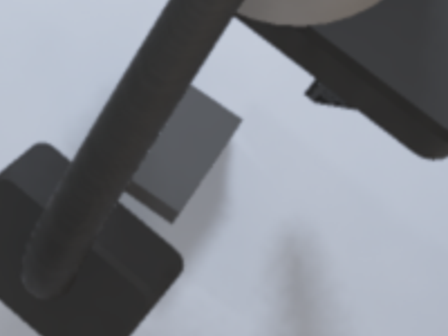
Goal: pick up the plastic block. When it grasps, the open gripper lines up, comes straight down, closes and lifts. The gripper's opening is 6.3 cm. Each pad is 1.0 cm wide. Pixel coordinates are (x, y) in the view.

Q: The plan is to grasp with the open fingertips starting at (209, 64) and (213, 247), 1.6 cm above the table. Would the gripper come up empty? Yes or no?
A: Yes
